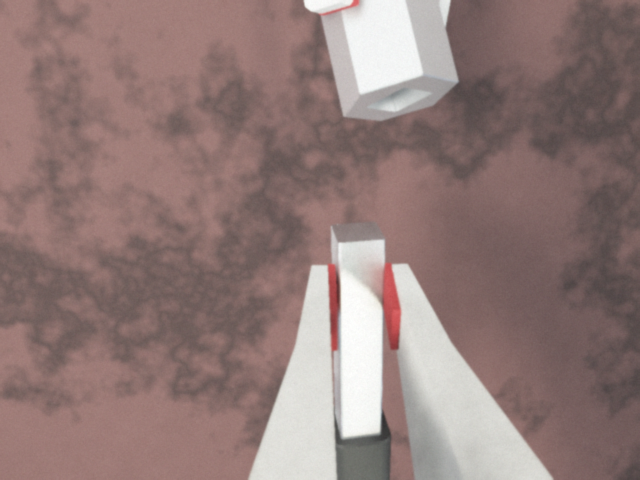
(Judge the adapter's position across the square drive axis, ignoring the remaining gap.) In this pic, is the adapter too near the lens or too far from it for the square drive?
Too far

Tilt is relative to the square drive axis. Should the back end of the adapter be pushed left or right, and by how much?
Right, 13°

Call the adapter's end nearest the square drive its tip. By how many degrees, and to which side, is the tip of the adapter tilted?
13° to the right

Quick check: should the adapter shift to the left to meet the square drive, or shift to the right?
It should shift to the left.

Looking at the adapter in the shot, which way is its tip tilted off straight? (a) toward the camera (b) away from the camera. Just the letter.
a

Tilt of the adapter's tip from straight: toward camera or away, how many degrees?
Toward, 29°

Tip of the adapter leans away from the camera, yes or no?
No
